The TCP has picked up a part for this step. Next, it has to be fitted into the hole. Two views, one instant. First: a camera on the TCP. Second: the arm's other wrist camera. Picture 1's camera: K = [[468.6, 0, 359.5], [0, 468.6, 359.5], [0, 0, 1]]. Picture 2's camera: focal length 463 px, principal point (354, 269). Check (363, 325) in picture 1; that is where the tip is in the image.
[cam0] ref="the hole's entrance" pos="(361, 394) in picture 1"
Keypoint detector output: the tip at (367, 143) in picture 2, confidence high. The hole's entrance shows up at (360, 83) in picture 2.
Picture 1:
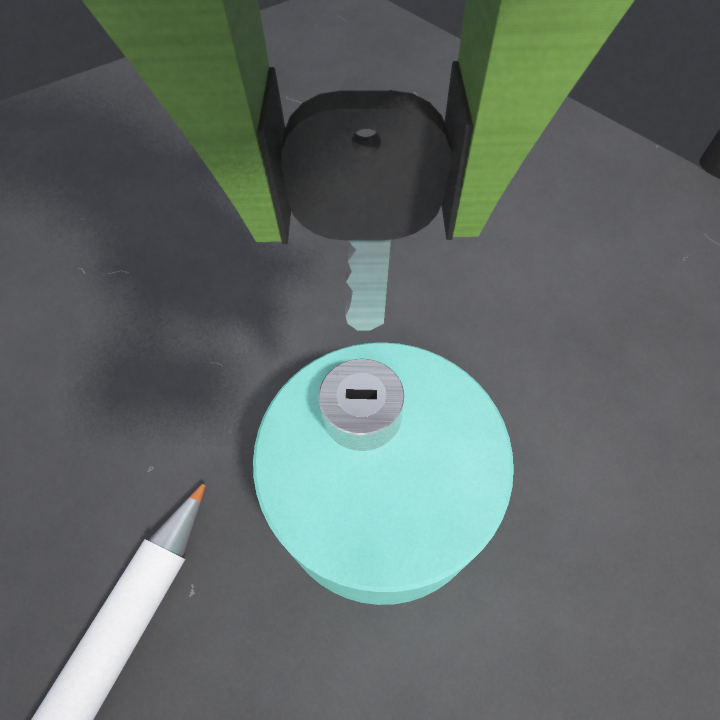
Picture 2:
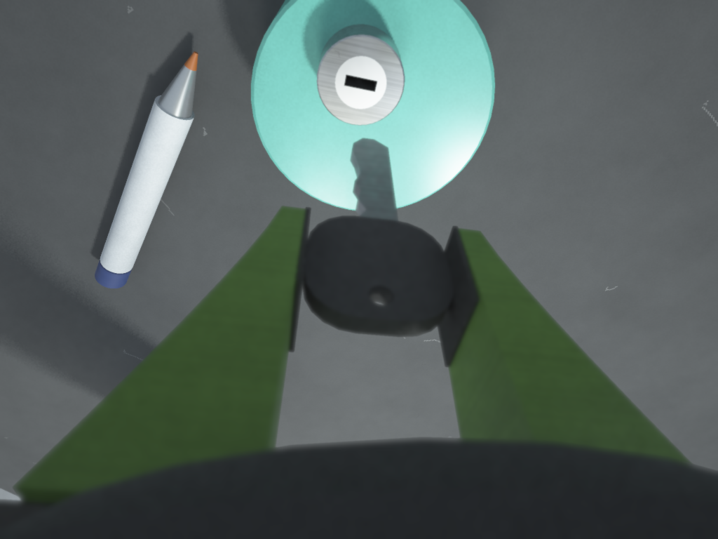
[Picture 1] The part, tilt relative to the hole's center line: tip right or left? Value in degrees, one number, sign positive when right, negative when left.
-1
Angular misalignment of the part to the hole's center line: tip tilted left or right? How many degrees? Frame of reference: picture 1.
1° left
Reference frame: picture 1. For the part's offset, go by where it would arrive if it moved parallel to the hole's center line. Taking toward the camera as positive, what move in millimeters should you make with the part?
-2 mm
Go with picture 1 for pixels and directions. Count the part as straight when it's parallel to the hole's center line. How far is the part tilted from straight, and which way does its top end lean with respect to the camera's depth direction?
4 degrees, top end toward the camera
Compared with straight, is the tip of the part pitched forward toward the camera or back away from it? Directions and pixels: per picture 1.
The tip is pitched back away from the camera.
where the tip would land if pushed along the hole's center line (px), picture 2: (364, 89)
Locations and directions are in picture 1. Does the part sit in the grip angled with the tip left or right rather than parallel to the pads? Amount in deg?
1° left
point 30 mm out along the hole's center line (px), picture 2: (362, 124)
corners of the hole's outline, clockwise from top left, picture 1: (346, 389), (377, 389), (376, 399), (345, 398)
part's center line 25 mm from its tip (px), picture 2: (372, 208)
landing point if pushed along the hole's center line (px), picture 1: (366, 399)
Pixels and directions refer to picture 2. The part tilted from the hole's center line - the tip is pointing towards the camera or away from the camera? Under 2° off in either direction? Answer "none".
towards
